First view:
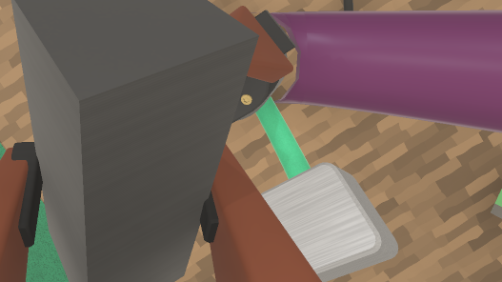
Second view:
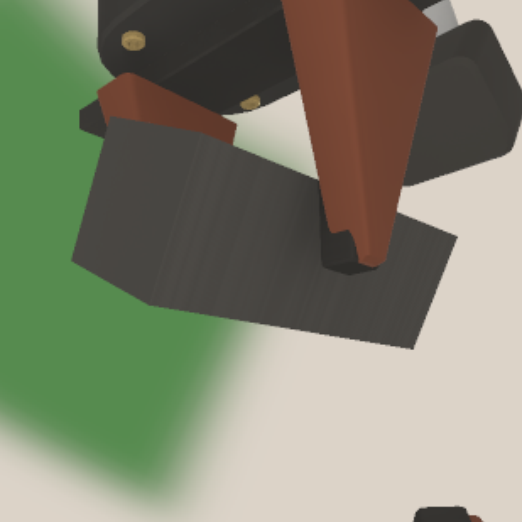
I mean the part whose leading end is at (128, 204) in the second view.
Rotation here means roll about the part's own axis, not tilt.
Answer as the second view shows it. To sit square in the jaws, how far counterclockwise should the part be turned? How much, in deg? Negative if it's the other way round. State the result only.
27

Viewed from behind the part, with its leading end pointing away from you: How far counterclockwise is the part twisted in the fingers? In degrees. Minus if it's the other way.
27
